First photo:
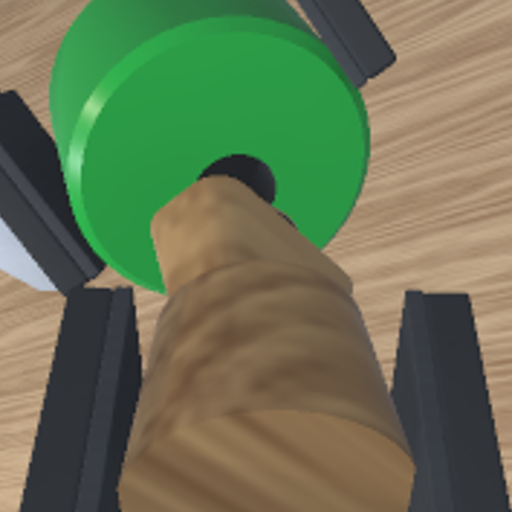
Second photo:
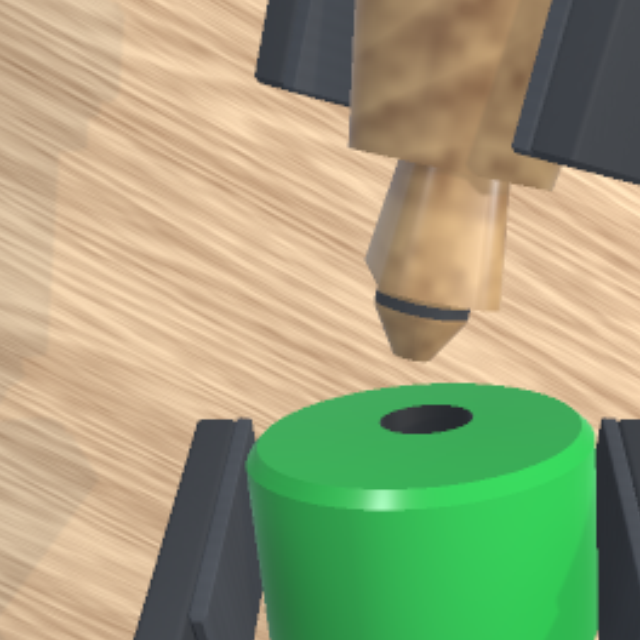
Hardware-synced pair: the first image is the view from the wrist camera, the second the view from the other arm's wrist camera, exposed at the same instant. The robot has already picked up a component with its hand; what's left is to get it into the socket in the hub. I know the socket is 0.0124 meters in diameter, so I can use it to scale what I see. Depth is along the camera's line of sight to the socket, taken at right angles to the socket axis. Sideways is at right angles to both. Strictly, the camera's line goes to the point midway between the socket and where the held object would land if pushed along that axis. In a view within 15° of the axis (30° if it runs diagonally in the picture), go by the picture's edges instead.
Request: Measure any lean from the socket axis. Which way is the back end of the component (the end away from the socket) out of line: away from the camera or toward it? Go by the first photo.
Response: Away from the camera

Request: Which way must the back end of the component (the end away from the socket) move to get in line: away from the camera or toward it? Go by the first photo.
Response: Toward it

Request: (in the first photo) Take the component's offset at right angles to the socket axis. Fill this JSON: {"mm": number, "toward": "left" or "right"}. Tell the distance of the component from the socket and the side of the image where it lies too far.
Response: {"mm": 1.0, "toward": "right"}

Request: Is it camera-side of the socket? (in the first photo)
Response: Yes.

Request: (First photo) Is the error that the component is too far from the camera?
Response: No

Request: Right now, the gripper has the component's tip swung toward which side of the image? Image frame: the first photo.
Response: Right

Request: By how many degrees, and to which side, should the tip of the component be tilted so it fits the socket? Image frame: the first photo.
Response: 15.4° to the left

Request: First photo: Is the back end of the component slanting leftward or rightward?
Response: It slants leftward.
